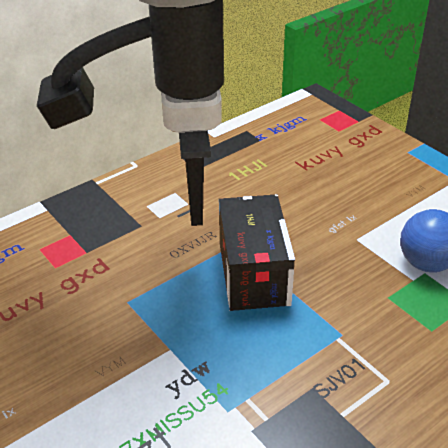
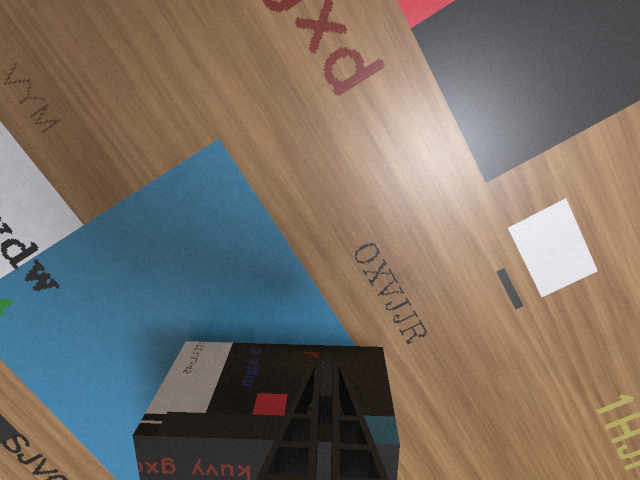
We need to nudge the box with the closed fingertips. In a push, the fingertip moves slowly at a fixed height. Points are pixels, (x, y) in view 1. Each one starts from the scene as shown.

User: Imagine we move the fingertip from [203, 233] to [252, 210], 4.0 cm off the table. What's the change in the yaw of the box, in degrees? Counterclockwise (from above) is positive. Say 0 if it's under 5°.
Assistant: -34

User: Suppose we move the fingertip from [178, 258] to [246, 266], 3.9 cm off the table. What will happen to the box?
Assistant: It slides, and turns counterclockwise by about 20° (seen from above).

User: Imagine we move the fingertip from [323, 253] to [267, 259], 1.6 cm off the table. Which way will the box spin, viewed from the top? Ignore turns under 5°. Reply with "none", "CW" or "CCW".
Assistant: none

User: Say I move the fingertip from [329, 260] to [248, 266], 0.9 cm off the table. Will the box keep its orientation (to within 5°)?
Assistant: Yes

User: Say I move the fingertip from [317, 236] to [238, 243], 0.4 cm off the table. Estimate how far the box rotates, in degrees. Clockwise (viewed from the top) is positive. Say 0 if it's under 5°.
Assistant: -38

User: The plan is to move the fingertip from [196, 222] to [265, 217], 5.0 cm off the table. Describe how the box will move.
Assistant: It slides, and turns clockwise by about 35° (seen from above).
